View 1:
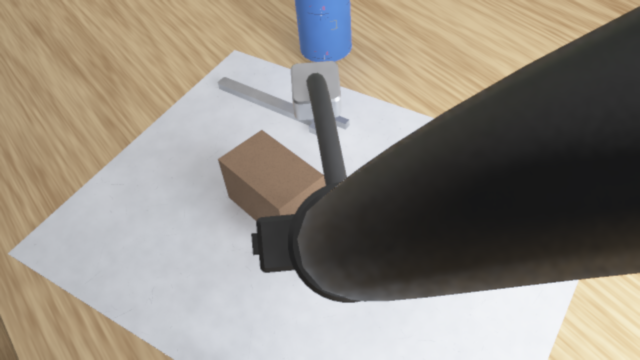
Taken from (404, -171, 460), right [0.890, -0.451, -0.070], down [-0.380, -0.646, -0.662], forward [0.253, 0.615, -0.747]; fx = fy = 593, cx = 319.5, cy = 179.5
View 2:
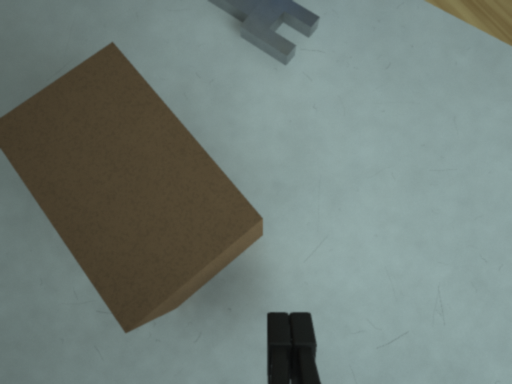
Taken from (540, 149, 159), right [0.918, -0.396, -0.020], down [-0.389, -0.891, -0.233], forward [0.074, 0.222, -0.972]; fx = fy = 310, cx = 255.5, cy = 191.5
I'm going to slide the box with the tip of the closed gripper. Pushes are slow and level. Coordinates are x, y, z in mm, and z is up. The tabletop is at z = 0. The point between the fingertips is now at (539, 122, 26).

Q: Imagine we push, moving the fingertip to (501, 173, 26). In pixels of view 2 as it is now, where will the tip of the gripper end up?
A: (155, 252)

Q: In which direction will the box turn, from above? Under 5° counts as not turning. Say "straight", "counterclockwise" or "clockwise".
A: clockwise

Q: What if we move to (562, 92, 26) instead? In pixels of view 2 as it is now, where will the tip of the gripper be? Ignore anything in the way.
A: (374, 383)
